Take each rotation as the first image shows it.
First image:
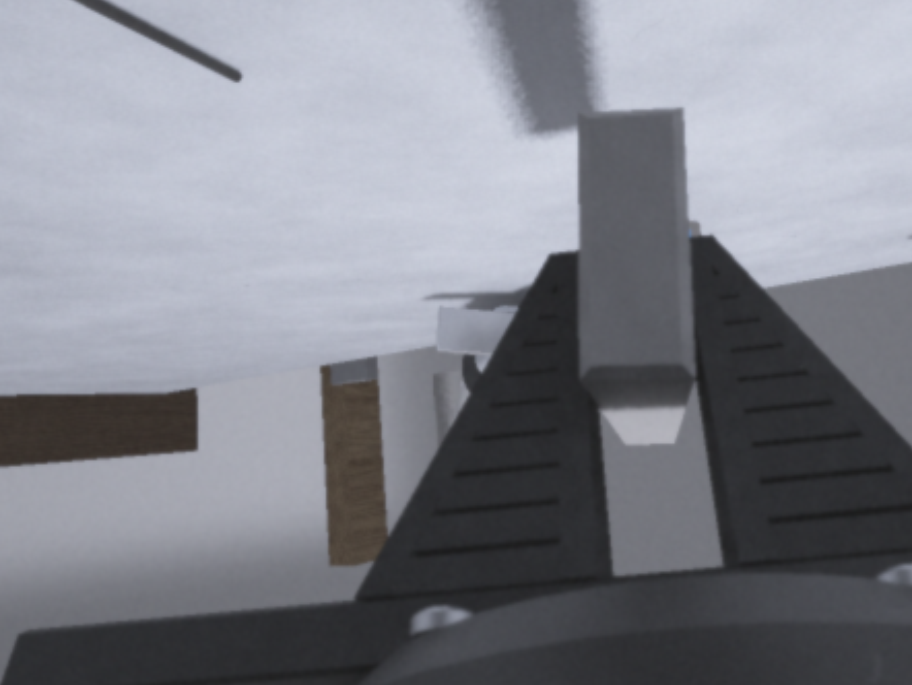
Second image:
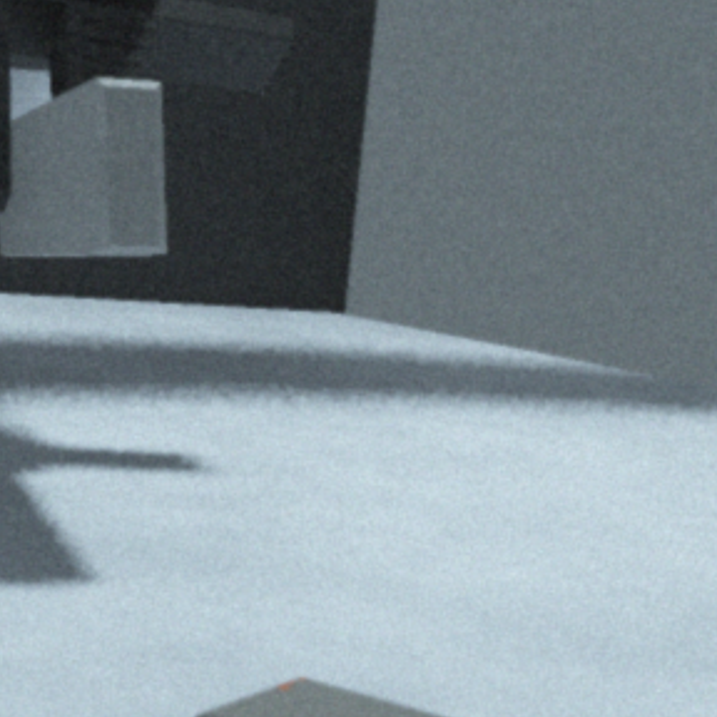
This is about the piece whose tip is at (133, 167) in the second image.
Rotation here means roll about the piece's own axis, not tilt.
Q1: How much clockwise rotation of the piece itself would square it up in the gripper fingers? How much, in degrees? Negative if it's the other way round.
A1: -5
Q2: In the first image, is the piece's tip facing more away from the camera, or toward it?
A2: away
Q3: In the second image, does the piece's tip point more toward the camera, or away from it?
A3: toward
